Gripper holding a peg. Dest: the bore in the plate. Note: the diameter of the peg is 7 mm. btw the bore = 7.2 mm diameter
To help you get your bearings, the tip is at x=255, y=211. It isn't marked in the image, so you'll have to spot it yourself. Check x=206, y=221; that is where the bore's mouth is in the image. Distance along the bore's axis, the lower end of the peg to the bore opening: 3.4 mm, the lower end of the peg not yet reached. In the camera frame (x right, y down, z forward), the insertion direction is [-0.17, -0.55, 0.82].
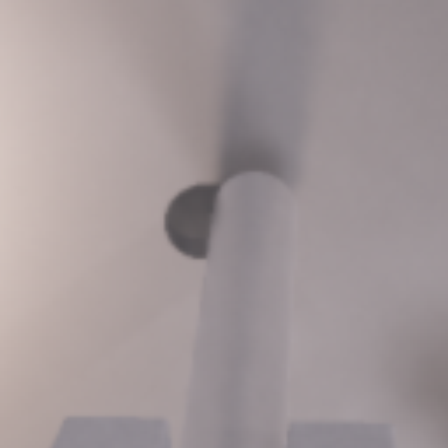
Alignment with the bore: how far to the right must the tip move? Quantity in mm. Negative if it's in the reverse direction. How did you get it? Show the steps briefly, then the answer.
Tip at x=255, y=211, bore at x=206, y=221
Gap along the axis ≈ 3.4 mm
Pushed straight in, it lands at x=251, y=193
Its miss has a component of 49.5 px to the right
Scale that way ≈ 11.78 px/mm
Offset = 49.5 / 11.78 = 4.2 mm
Answer: -4.2

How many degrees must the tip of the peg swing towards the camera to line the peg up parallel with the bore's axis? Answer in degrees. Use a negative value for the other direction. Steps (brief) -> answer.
If it were straight, the peg would be seen about 27° from end-on
It's seen about 21° from end-on
Its rear end leans 27 - 21 = 6° nearer to the camera, so its tip points further from the camera
Answer: 6

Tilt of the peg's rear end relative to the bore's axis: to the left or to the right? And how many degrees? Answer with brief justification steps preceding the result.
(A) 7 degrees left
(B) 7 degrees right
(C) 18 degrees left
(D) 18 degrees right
Tip at x=255, y=211
30 mm back along its center line: x=241, y=361
If it were straight, that would be at x=302, y=395
The difference has a component of 51.8 px to the left
At about 13.92 px/mm, that's 51.8 / 13.92 = 3.7 mm
Its rear end leans asin(3.7 / 30) = 7° that way, so its tip points to the right
Answer: A

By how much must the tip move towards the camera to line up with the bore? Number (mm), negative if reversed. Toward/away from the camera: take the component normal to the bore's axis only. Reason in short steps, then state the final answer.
Tip at x=255, y=211, bore at x=206, y=221
Gap along the axis ≈ 3.4 mm
Pushed straight in, it lands at x=251, y=193
Its miss has a component of 17.5 px nearer to the camera
Scale that way ≈ 10.61 px/mm
Offset = 17.5 / 10.61 = 1.6 mm
Answer: -1.6
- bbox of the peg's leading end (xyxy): [213, 171, 297, 250]
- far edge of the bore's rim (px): x=215, y=258
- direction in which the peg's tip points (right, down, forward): [-0.02, -0.47, 0.88]
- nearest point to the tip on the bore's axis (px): x=210, y=239
